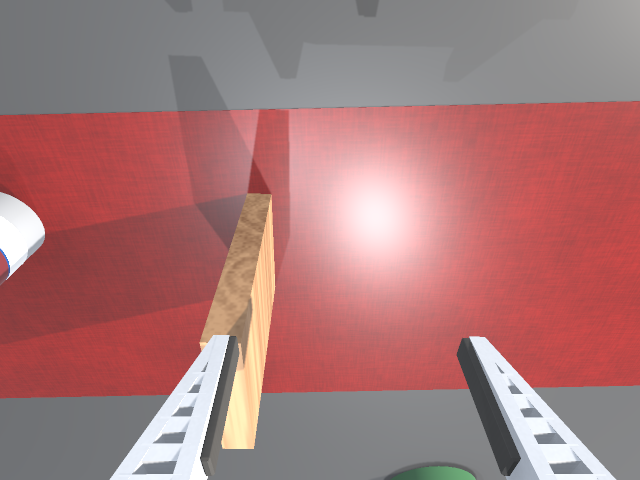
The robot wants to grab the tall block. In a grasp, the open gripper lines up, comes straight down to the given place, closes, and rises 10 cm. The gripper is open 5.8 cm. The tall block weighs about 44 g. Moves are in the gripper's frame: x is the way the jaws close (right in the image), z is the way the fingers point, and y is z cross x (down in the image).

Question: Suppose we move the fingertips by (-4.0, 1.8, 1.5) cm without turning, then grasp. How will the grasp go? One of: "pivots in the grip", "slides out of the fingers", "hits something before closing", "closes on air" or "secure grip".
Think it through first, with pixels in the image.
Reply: Open fingertips: (125, 343) and (307, 344)
Their height above the table: 9.0 cm
Way in: clear.
The fingers overlap it by 0.6 cm from their tips.
Width at the pads: 1.1 cm
Once gripped, the pads press on it head-on.
Weight: about 44 g
Center of mass: (250, 305), 2.4 cm horizontally from the middle of where it's gripped
The pads can hold that.
Answer: secure grip

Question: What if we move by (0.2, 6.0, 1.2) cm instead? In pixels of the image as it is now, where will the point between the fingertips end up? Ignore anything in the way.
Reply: (341, 425)

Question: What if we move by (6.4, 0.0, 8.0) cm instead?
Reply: (480, 200)
